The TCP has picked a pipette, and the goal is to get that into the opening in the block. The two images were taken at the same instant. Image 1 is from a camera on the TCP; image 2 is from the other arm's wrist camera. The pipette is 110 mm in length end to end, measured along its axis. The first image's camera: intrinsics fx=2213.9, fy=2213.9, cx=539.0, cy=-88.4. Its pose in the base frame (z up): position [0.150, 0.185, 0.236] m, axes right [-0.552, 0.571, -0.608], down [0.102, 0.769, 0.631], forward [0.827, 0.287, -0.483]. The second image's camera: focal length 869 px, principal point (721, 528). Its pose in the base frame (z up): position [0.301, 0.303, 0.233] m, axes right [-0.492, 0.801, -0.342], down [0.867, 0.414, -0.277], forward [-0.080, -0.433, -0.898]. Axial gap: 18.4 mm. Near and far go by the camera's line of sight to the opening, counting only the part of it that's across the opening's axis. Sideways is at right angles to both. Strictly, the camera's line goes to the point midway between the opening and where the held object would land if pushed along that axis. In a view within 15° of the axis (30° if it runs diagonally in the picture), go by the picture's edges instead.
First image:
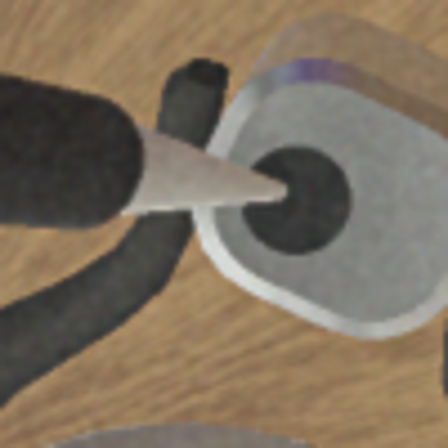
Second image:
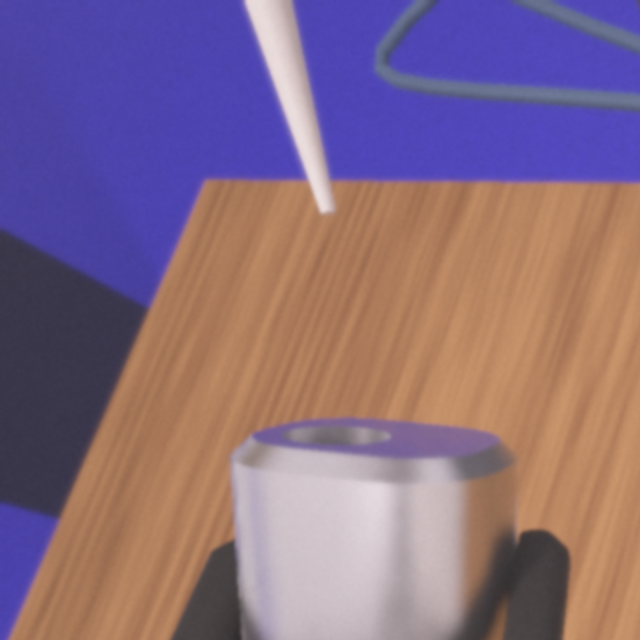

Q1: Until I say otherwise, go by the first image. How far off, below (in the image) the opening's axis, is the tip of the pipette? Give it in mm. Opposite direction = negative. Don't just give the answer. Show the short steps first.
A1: Leading end at (278, 191), opening at (296, 200)
Gap along the axis ≈ 18.4 mm
Pushed straight in, it lands at (292, 149)
Its miss has a component of 50.8 px toward the top of the picture
Scale that way ≈ 12.84 px/mm
Offset = 50.8 / 12.84 = 4.0 mm
=> -4.0

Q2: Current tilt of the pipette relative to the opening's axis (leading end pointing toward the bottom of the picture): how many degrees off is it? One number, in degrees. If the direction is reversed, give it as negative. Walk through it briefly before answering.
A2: Leading end at (278, 191)
30 mm back along its center line: (116, 166)
If it were straight, that would be at (245, 286)
The difference has a component of 114.9 px toward the top of the picture
At about 17.8 px/mm, that's 114.9 / 17.8 = 6.5 mm
Its back end leans asin(6.5 / 30) = 13° that way, so its leading end points toward the bottom of the picture
=> +13

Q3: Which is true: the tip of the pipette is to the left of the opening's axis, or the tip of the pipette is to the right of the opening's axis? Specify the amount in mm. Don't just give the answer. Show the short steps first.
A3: Leading end at (278, 191), opening at (296, 200)
Gap along the axis ≈ 18.4 mm
Pushed straight in, it lands at (292, 149)
Its miss has a component of 3.0 px left
Scale that way ≈ 12.99 px/mm
Offset = 3.0 / 12.99 = 0.2 mm
=> Left, 0.2 mm

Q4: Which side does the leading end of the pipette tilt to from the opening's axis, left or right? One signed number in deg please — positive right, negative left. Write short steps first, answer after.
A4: Leading end at (278, 191)
30 mm back along its center line: (116, 166)
If it were straight, that would be at (245, 286)
The difference has a component of 130.6 px left
At about 18.08 px/mm, that's 130.6 / 18.08 = 7.2 mm
Its back end leans asin(7.2 / 30) = 14° that way, so its leading end points right
=> +14
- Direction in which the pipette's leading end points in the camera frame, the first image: [0.19, 0.17, 0.97]
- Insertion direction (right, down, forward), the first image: [-0.06, -0.05, 1.00]
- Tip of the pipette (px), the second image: (328, 212)
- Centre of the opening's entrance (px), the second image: (337, 435)
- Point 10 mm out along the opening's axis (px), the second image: (333, 316)
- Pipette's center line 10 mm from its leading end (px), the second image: (294, 90)
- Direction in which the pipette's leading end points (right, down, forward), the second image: [0.22, 0.96, 0.15]
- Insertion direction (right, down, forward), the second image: [-0.08, 0.96, 0.27]
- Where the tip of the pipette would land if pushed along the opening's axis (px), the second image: (336, 427)

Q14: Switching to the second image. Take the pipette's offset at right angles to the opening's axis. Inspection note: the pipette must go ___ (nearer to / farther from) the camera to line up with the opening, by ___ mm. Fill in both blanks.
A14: Nearer to, 4.0 mm

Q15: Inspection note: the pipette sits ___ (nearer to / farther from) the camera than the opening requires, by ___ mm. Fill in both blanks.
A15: Farther from, 4.0 mm
